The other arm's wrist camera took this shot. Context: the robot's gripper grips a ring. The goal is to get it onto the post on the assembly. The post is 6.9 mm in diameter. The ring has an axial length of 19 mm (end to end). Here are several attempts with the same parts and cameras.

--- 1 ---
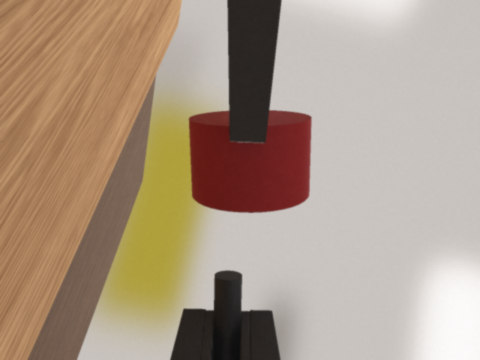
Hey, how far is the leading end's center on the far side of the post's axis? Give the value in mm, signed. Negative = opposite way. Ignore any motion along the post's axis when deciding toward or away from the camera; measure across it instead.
0.1

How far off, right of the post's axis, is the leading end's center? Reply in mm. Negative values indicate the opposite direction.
5.0
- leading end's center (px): x=250, y=193

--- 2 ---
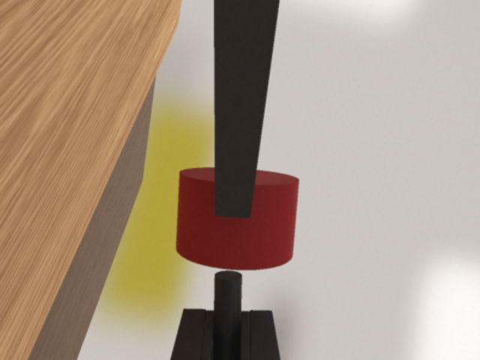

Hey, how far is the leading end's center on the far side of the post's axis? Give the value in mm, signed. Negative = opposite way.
-1.9

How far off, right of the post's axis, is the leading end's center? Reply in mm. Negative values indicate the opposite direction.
1.4
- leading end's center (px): x=234, y=250

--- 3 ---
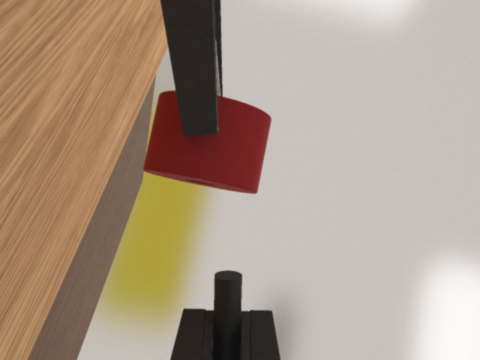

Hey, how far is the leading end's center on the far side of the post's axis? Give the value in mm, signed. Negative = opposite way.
1.8

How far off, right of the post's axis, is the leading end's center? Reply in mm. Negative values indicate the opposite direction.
-7.2
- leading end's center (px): x=200, y=182

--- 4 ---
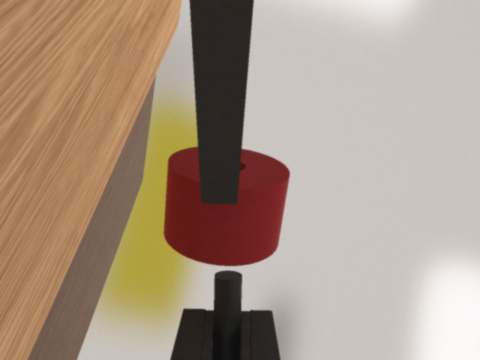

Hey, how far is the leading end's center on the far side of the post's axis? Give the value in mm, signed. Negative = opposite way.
0.6

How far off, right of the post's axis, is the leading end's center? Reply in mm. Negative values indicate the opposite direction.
-1.9
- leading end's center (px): x=221, y=235

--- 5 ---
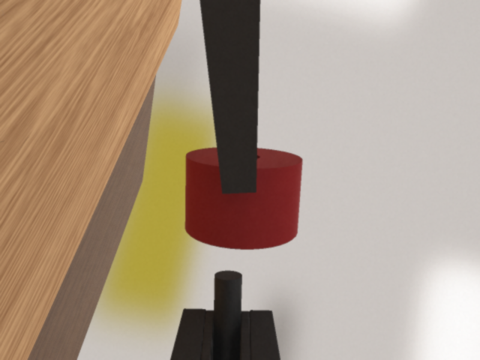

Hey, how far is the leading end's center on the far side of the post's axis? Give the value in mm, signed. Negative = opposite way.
3.3

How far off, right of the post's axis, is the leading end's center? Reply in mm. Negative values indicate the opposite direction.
3.0
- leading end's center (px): x=241, y=228

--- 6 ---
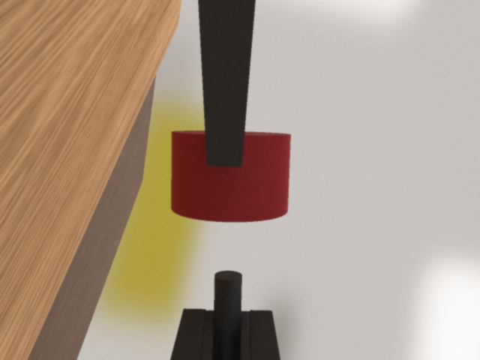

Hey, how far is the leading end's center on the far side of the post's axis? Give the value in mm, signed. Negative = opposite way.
0.0

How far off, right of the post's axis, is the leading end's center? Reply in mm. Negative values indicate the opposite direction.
0.0
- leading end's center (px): x=229, y=209

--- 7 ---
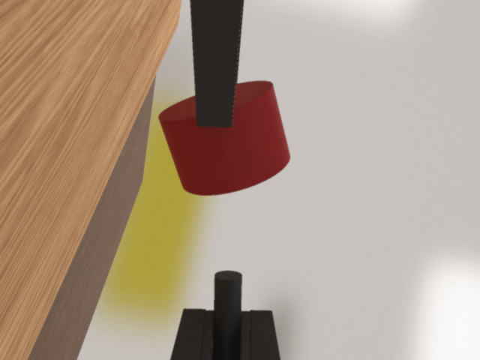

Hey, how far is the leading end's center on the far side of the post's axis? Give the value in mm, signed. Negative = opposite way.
5.5

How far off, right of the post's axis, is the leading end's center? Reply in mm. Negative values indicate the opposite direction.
1.3
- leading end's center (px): x=236, y=169

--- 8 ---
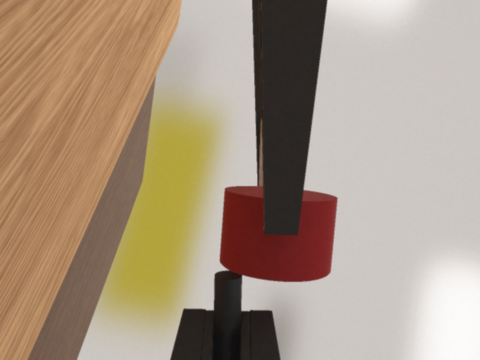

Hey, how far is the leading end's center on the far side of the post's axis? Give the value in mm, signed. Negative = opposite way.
3.8

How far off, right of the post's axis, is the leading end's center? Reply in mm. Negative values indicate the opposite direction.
11.6
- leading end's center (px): x=274, y=264
